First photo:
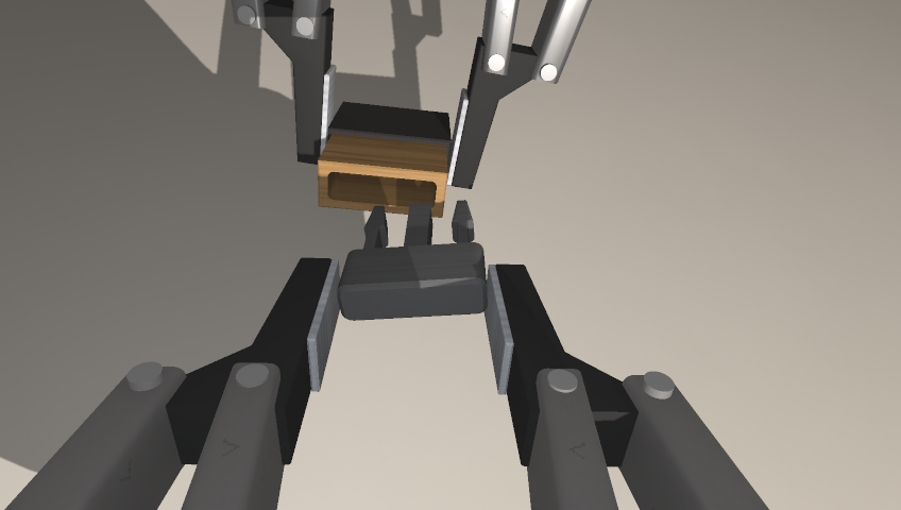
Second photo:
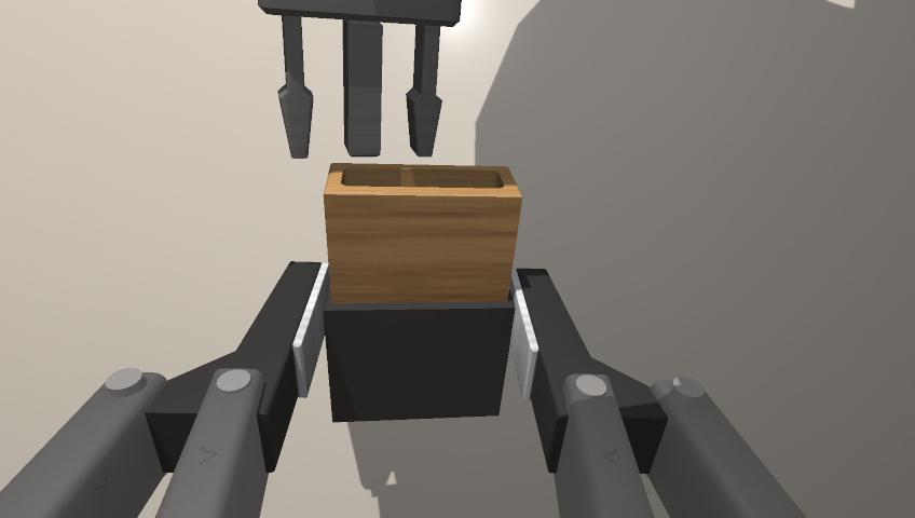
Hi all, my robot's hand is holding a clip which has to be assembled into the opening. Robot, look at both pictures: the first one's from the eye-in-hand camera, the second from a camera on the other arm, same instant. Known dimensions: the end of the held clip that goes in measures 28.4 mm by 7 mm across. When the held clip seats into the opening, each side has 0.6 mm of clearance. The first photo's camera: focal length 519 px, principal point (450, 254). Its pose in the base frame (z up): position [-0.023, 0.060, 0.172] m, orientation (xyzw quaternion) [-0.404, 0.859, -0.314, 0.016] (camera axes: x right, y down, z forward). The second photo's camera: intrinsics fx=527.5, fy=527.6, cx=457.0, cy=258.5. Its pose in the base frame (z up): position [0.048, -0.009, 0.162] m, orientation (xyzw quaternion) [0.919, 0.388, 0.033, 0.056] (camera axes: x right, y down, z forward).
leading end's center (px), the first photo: (421, 214)
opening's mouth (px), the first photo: (382, 190)
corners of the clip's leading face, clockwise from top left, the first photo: (373, 205), (466, 199), (468, 222), (377, 227)
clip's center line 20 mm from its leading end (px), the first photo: (417, 254)
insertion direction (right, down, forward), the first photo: [-0.03, -0.51, 0.86]
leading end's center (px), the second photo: (361, 151)
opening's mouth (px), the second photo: (423, 177)
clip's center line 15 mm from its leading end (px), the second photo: (362, 67)
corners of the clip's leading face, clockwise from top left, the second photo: (289, 146), (423, 145), (432, 156), (291, 158)
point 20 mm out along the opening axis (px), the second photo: (427, 66)
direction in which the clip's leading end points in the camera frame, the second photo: [-0.09, 0.88, 0.47]
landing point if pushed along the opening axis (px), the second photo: (362, 167)
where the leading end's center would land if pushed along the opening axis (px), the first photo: (421, 209)
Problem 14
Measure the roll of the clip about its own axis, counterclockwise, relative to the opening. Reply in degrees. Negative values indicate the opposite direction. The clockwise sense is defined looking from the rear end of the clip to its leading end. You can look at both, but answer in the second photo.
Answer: 11
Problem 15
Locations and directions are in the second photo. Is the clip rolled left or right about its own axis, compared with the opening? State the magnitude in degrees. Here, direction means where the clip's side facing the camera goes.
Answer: 11 deg right
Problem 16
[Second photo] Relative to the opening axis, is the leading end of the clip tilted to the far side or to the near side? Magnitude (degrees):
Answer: 4 deg to the near side
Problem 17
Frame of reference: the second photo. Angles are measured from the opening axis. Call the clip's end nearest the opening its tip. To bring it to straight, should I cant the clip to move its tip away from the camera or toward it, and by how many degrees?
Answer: Tip away from the camera, 4°
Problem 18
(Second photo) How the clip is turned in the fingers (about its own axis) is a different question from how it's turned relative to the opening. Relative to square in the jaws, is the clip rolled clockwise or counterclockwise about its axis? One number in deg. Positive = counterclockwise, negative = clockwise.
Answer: 8
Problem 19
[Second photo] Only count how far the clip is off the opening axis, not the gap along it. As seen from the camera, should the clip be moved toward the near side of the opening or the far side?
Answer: near
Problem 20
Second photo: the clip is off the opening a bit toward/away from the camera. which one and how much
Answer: away, 4.5 mm
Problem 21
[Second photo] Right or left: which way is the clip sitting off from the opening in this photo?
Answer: left
